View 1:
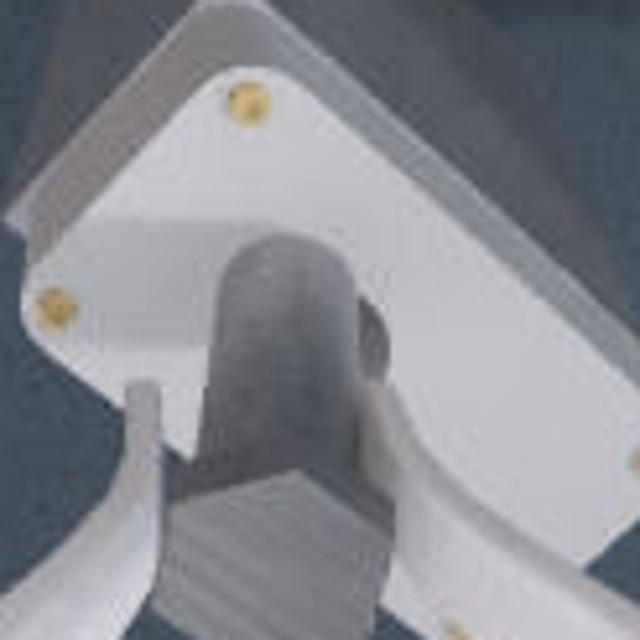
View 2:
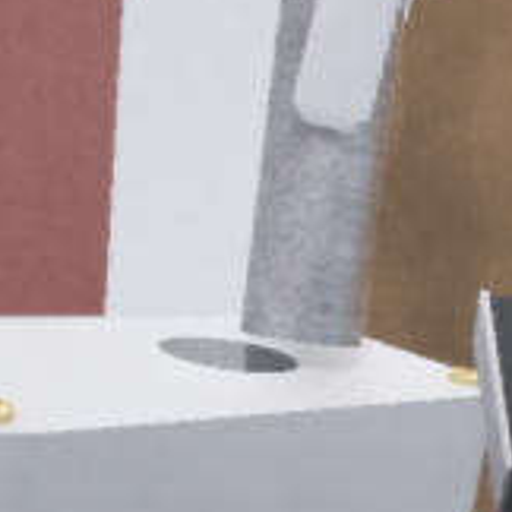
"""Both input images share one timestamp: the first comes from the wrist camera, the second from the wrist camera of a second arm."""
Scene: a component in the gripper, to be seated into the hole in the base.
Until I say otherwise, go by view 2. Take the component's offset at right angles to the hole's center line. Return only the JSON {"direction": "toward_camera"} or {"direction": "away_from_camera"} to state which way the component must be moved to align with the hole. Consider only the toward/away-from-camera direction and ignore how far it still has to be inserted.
{"direction": "toward_camera"}

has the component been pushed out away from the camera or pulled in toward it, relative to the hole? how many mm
pushed out away from the camera, 2.8 mm

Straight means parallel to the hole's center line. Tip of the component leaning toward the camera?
Yes

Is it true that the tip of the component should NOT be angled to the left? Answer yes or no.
no

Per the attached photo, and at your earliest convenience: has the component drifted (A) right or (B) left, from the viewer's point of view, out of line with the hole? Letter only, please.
A

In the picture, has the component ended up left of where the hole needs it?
No
